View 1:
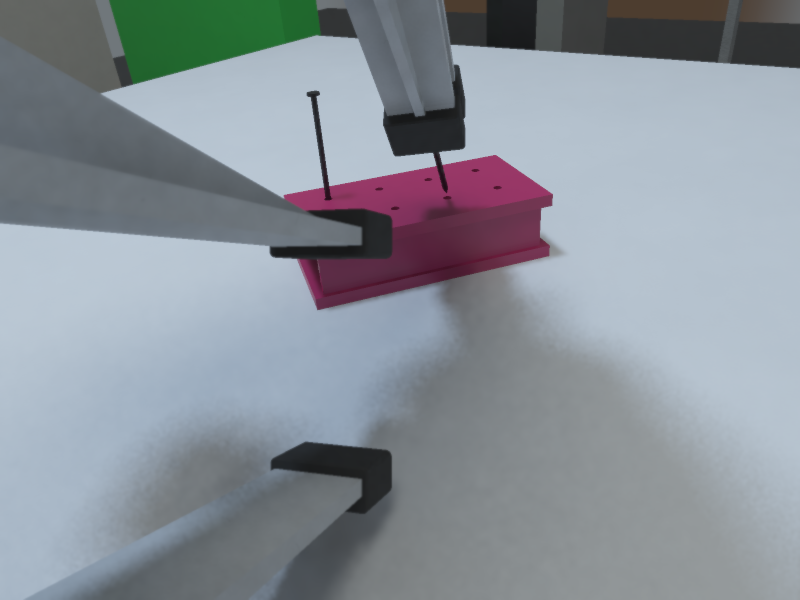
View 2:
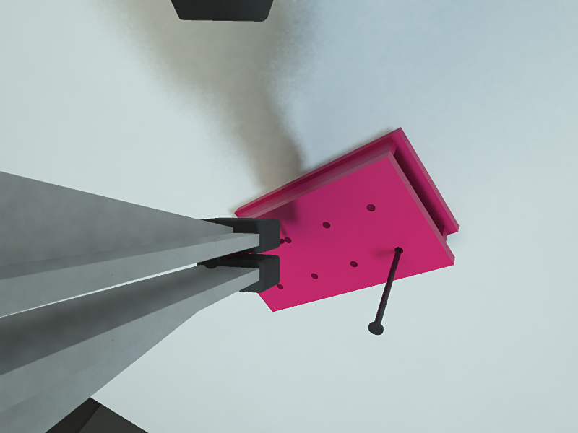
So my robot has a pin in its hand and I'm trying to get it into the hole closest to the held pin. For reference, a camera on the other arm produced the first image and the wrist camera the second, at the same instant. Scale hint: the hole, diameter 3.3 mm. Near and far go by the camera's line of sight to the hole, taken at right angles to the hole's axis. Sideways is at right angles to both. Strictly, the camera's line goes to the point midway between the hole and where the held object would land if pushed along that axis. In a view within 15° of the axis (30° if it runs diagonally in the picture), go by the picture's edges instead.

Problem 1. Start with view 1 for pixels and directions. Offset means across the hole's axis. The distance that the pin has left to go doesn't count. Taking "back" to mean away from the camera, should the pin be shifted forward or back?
back
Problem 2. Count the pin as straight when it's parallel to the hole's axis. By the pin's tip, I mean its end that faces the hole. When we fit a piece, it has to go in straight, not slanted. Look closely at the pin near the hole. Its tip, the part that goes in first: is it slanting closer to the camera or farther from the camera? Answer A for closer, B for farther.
B
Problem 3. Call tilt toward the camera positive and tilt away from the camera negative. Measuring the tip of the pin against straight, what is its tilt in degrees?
-31°
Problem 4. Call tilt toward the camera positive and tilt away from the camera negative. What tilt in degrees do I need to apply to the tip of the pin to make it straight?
+31°
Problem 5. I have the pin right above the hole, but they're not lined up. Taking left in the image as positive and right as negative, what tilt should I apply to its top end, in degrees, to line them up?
-8°
